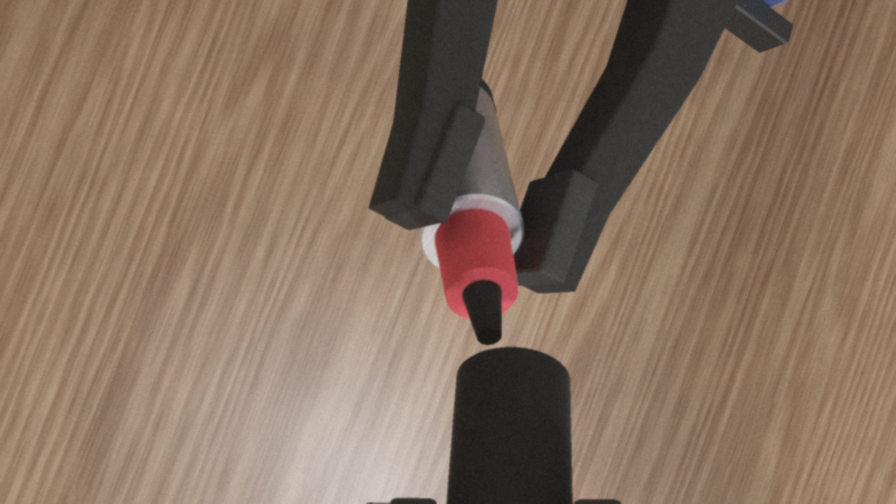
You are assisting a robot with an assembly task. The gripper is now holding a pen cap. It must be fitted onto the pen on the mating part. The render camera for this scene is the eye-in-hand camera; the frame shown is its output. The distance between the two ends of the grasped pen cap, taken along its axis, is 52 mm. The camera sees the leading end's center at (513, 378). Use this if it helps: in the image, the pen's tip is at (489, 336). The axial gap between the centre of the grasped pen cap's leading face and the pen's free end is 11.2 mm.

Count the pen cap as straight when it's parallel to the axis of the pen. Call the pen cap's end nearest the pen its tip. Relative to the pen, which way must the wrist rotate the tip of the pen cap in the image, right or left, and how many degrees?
Left, 11 degrees
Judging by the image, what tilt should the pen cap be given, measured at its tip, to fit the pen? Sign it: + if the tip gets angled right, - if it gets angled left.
-11°
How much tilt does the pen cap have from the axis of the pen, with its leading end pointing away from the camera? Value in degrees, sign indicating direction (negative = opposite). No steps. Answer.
-6
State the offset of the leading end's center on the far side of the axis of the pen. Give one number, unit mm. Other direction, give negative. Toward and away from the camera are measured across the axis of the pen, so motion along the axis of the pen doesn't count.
-0.9
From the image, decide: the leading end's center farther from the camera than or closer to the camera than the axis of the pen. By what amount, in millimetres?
0.9 mm closer
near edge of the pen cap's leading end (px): (506, 345)
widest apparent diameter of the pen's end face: 26 px
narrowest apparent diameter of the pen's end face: 17 px
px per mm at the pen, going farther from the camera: 3.8
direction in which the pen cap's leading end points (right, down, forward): [0.07, -0.75, 0.66]
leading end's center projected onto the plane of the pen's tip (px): (503, 330)
